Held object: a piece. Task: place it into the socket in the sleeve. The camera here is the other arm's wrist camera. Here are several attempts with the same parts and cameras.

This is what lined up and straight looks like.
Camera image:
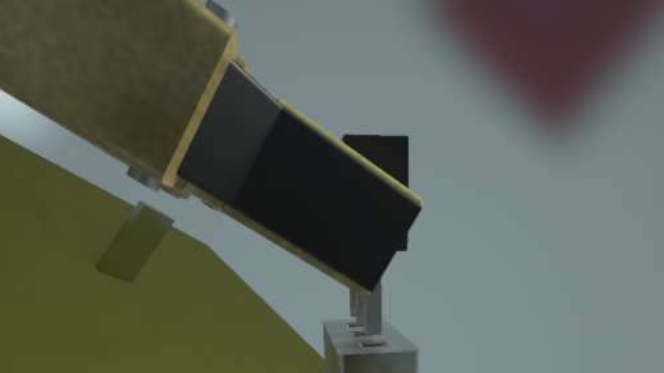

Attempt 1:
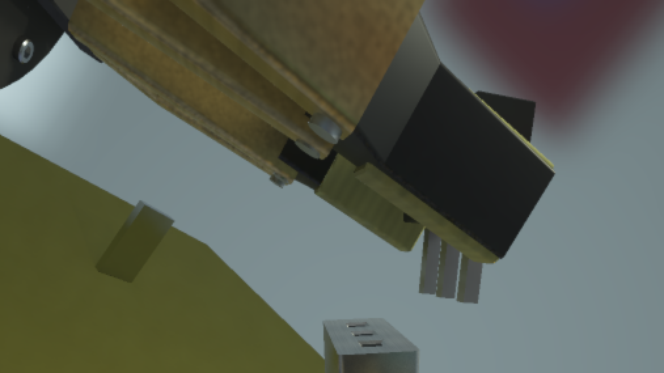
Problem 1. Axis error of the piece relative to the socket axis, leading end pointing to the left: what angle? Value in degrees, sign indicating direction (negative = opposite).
4.4
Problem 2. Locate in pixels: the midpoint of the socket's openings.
(364, 333)
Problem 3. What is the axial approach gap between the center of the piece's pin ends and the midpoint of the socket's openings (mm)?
9.0 mm

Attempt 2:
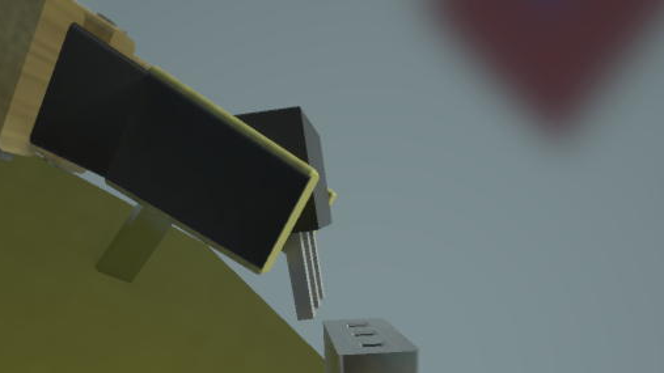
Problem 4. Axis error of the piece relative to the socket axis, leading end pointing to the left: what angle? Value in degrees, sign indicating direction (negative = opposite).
-6.5
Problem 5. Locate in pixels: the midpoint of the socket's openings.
(364, 333)
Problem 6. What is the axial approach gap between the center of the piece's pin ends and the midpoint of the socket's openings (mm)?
7.2 mm

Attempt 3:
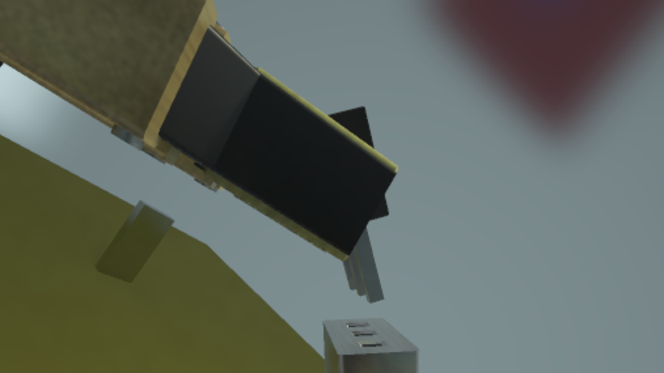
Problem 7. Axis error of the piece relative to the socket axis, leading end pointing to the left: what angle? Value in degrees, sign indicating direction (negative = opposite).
-13.8
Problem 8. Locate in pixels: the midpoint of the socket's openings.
(364, 333)
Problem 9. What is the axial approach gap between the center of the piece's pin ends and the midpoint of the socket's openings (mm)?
9.2 mm
